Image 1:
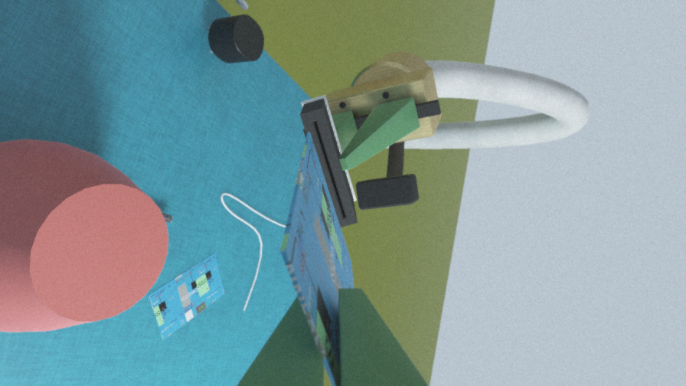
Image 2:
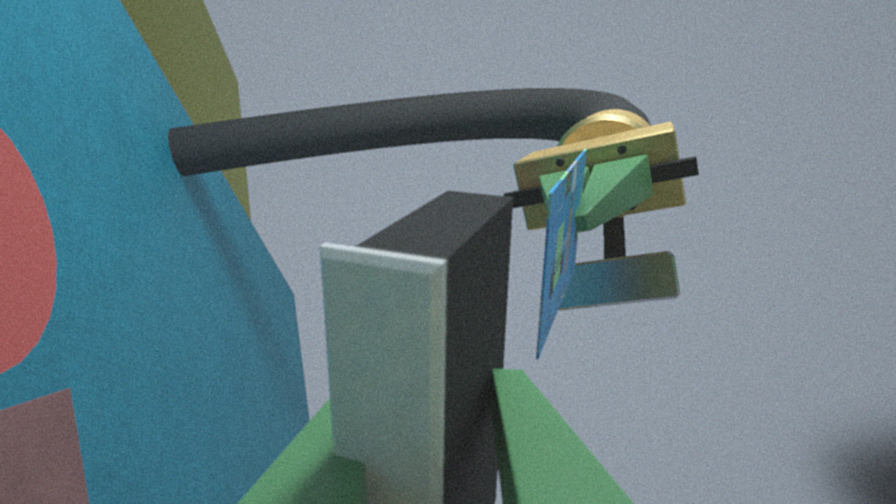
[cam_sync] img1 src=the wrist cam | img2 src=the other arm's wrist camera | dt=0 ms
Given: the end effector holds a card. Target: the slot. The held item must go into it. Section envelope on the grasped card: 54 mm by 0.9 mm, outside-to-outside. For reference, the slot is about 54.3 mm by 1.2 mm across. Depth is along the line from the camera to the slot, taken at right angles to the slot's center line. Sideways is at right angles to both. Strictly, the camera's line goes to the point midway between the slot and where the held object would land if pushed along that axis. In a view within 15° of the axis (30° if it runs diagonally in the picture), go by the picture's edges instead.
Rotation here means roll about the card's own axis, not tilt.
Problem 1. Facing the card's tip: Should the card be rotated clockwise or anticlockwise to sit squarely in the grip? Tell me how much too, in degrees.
Anticlockwise, 16 degrees
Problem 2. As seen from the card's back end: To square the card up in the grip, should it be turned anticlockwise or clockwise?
Clockwise
